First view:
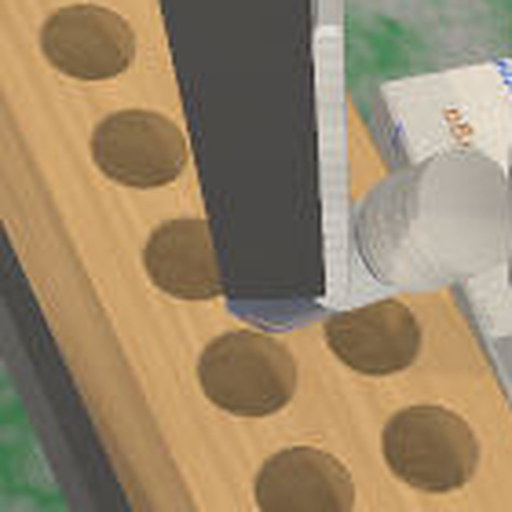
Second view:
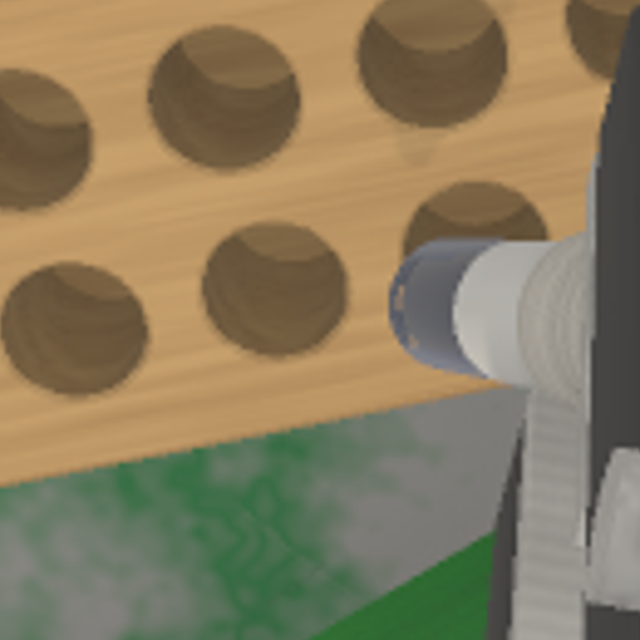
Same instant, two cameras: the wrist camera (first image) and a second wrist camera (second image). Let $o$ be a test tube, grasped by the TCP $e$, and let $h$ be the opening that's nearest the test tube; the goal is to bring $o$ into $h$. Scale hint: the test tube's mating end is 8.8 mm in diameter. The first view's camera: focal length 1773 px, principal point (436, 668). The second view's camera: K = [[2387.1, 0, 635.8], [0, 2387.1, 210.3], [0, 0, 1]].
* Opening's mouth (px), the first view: (248, 371)
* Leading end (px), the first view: (234, 304)
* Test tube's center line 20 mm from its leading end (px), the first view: (336, 264)
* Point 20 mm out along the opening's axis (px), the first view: (269, 267)
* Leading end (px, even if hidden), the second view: (410, 299)
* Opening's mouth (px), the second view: (477, 252)
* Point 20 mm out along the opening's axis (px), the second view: (479, 371)
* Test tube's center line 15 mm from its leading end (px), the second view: (490, 308)
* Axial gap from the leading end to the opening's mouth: 5.9 mm
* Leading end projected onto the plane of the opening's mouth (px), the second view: (412, 266)
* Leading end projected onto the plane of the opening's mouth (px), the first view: (229, 334)

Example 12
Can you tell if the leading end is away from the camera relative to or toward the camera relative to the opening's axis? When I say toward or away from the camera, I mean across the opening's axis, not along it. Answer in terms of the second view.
Away

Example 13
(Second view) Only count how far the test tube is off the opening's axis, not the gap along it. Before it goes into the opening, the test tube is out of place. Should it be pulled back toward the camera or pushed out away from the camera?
Pulled back

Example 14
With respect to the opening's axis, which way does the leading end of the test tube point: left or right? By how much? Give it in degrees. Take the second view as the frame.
Left, 20°

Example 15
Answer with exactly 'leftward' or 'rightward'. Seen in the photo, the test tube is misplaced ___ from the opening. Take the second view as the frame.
leftward

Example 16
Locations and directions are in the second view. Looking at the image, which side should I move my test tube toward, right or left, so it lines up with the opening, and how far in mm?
Right, 4.6 mm

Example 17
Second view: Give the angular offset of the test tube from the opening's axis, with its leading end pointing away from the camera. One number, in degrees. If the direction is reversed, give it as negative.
+21

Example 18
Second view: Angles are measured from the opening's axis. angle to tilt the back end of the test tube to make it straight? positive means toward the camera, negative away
-21°

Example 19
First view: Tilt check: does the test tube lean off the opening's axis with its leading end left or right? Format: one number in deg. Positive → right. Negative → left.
-26

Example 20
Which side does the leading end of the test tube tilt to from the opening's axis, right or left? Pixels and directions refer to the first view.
Left

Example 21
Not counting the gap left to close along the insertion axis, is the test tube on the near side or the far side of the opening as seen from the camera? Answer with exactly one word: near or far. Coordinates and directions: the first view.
far

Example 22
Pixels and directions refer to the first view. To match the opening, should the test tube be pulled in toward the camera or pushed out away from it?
Pulled in

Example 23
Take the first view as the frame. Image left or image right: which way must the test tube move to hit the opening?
Image right

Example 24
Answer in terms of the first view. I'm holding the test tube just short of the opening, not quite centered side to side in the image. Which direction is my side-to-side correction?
Rightward.

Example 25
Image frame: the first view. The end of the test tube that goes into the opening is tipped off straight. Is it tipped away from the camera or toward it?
away

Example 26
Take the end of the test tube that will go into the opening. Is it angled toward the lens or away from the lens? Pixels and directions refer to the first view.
Away from the lens
